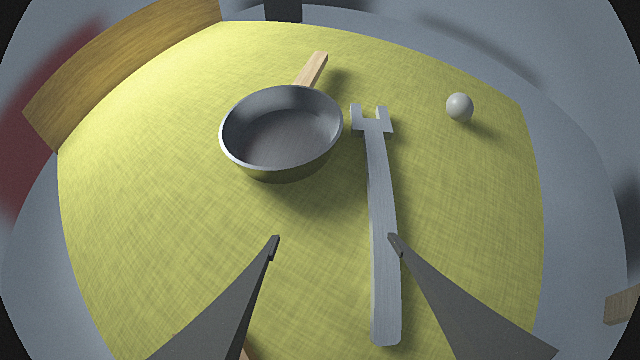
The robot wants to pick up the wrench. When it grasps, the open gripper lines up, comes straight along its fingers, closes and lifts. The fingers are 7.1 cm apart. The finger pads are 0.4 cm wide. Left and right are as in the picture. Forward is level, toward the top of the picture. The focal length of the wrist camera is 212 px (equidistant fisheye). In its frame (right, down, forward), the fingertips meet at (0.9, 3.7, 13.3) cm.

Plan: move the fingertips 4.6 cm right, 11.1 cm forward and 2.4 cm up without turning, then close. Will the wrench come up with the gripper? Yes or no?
No

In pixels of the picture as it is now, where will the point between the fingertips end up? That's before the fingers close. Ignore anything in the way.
(382, 101)

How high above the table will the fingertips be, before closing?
5.7 cm
